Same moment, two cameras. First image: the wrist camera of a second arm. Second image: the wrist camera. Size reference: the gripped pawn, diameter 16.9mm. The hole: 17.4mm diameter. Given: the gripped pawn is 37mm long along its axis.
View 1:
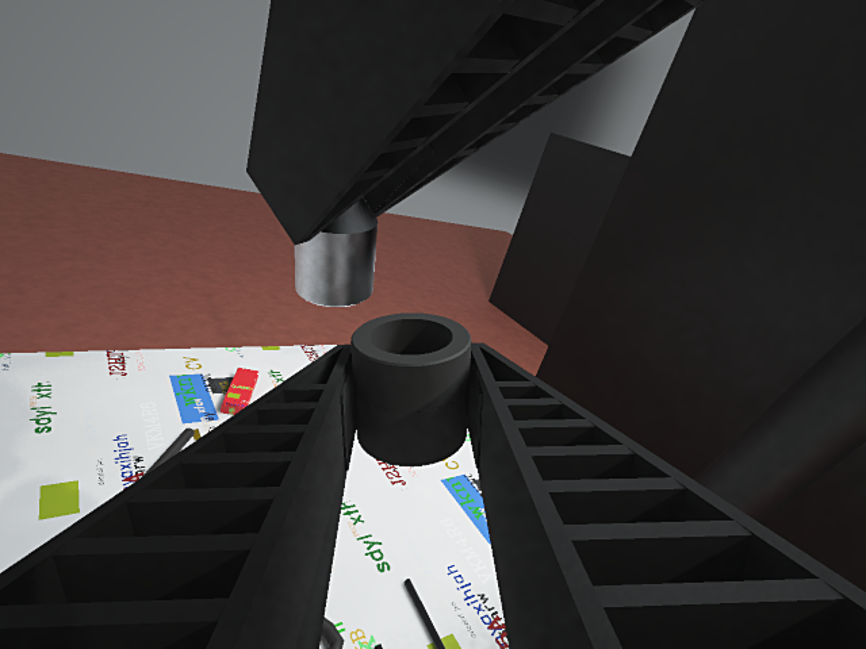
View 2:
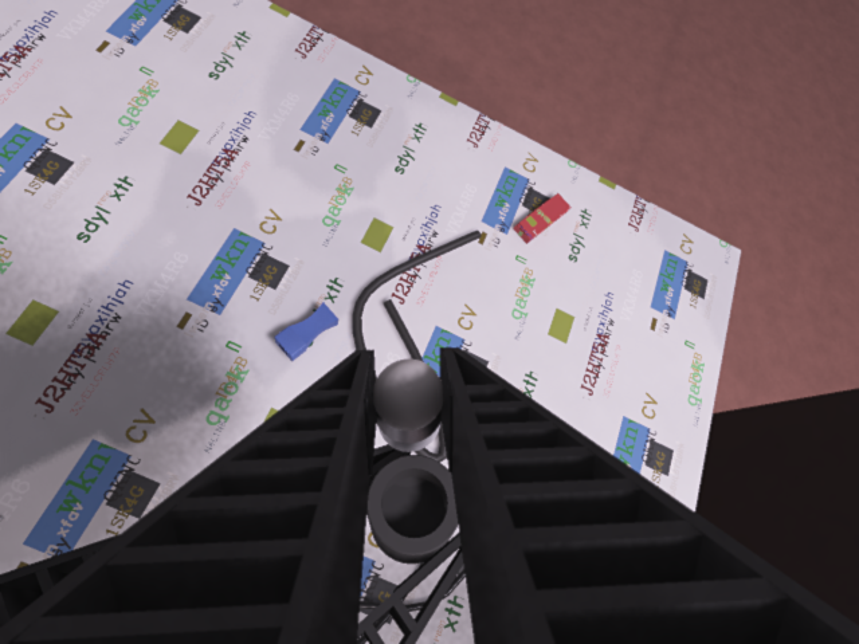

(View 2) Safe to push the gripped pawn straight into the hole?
Not yet. Swing the gripped pawn's rear end 9.6° away from the camera, pivoting on its leading end. Move the gripped pawn 4.0 mm right and 19.7 mm toward the camera. Then push it straight in.

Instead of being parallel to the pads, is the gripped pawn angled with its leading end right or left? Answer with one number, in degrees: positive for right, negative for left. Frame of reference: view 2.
0.0
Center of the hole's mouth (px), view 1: [411, 335]
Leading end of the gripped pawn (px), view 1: [334, 289]
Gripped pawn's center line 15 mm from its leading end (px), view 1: [336, 225]
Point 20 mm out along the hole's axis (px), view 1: [410, 241]
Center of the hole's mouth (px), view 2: [414, 502]
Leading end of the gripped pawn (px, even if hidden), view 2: [409, 420]
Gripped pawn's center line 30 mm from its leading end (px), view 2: [408, 394]
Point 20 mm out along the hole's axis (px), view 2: [418, 484]
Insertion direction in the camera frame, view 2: [-0.06, 0.51, 0.86]
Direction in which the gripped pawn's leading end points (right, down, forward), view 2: [-0.03, 0.37, 0.93]
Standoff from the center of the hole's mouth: 6.4 mm
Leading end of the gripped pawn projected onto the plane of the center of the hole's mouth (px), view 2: [408, 427]
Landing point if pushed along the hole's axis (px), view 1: [336, 315]
